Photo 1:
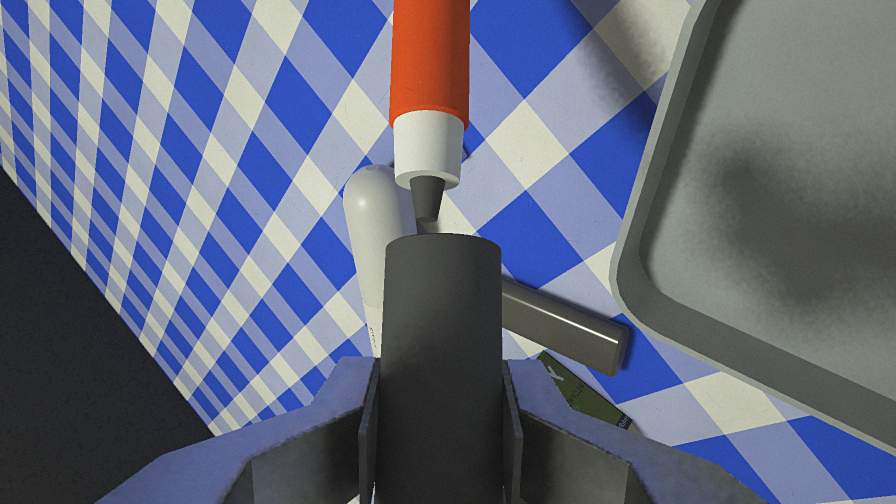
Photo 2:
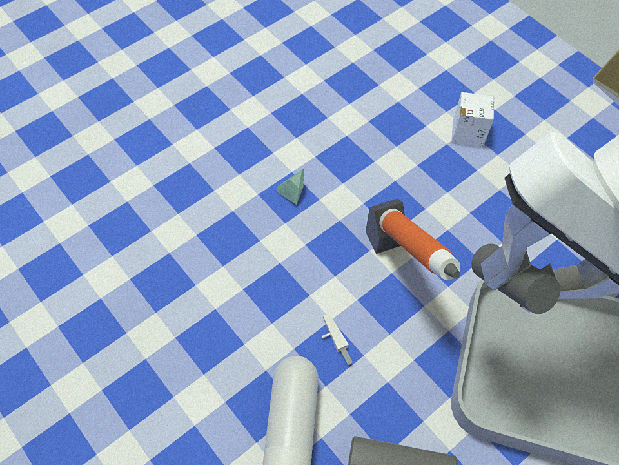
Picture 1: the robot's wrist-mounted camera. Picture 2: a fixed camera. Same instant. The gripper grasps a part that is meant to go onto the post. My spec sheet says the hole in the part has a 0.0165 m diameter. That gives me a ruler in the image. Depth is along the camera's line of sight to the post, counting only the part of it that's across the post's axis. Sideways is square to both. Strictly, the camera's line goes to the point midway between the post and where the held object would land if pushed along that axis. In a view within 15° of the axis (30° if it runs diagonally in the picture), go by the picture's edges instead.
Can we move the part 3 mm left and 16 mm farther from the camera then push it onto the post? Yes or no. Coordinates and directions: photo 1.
No. Tilt the part's back end 3 degrees farther from the camera, pivoting on its leading end. Then make that move, and guide it straight on.
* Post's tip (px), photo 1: (426, 219)
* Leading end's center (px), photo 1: (443, 249)
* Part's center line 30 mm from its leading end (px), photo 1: (440, 429)
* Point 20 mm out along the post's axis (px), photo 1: (423, 317)
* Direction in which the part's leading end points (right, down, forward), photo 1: [0.02, -0.96, 0.26]
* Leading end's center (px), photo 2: (487, 260)
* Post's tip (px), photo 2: (456, 274)
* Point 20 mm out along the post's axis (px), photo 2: (474, 289)
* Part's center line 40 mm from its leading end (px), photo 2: (531, 287)
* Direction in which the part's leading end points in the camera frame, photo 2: [-0.31, -0.31, 0.90]
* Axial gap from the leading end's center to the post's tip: 10 mm
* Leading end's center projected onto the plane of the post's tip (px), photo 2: (478, 254)
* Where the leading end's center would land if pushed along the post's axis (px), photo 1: (444, 195)

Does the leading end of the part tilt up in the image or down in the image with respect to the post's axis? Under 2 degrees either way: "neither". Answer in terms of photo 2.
Down
